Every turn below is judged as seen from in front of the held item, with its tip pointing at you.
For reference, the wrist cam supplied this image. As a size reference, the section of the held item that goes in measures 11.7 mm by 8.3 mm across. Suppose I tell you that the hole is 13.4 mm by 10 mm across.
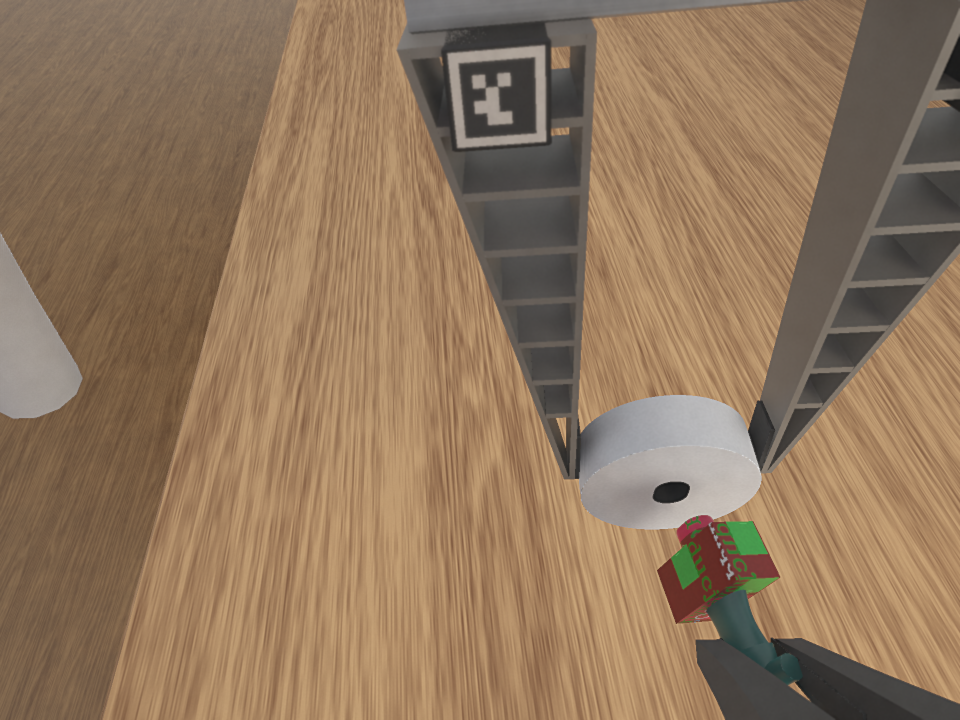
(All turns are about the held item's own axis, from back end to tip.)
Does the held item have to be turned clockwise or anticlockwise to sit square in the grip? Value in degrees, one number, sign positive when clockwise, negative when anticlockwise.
21

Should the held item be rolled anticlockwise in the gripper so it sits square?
No
